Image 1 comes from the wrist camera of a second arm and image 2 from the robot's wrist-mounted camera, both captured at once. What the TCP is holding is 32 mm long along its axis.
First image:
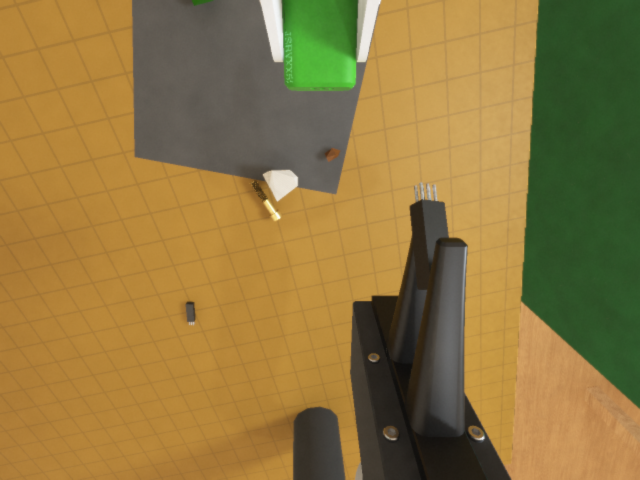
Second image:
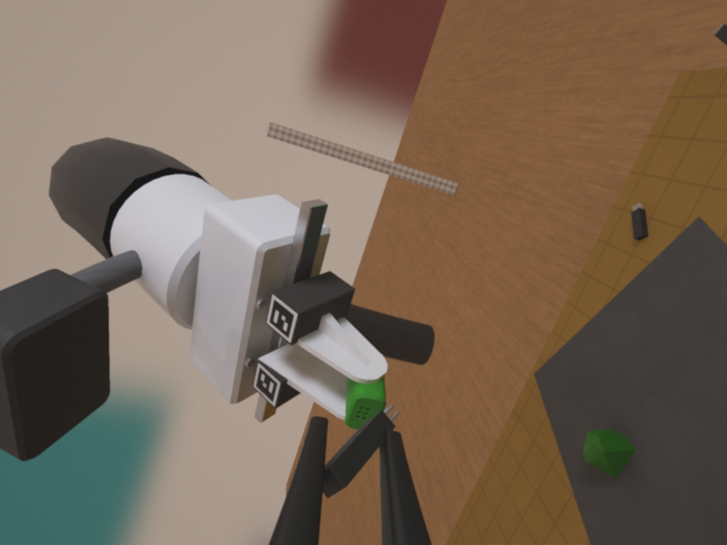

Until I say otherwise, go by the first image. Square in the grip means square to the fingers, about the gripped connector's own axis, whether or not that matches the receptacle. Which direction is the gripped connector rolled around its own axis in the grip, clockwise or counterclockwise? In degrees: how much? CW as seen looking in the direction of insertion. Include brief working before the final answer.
Across its tip, its midline runs from (417, 184) to (432, 186)
Square in the fingers, that would run from (415, 186) to (433, 185)
So it's rolled about 23° clockwise
Final answer: 23° clockwise

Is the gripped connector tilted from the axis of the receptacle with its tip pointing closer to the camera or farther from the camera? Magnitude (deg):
32° farther

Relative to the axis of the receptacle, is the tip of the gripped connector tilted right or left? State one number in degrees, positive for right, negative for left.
-7

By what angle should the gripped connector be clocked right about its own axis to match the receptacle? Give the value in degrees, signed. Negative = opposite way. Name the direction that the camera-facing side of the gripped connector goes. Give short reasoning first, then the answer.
Across its tip, its midline runs from (417, 184) to (432, 186)
Matched to the receptacle, that would run from (415, 185) to (433, 185)
So it's rolled about 22° right
Final answer: -22
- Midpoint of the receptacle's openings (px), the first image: (322, 88)
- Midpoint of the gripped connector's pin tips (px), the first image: (424, 185)
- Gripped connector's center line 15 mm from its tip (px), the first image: (429, 231)
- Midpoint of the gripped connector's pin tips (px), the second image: (390, 412)
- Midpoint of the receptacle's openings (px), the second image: (363, 413)
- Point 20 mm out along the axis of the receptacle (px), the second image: (363, 457)
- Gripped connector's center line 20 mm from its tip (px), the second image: (355, 452)
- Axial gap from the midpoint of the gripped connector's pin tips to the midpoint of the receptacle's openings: 28.0 mm
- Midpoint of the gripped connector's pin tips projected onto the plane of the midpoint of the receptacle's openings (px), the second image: (386, 351)
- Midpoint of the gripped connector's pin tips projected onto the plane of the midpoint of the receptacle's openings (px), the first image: (435, 88)

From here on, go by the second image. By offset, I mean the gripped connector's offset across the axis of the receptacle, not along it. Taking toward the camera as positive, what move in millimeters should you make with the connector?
-31.1 mm
